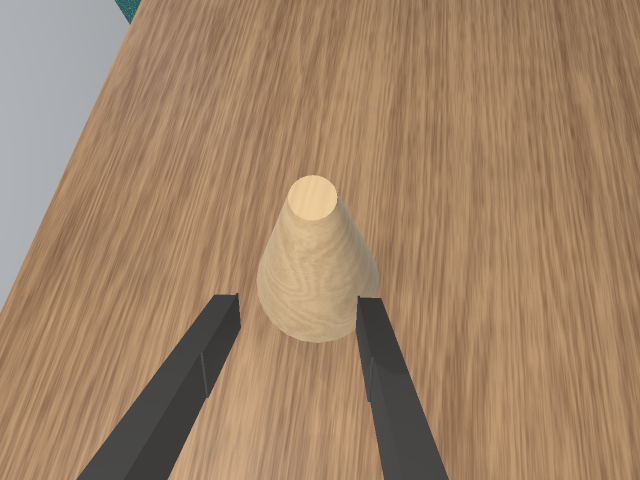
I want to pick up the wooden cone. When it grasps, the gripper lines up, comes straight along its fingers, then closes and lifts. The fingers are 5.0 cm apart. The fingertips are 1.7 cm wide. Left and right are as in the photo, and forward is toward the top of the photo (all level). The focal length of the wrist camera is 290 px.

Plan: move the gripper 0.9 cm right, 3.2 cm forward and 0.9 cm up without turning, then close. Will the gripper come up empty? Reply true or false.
false
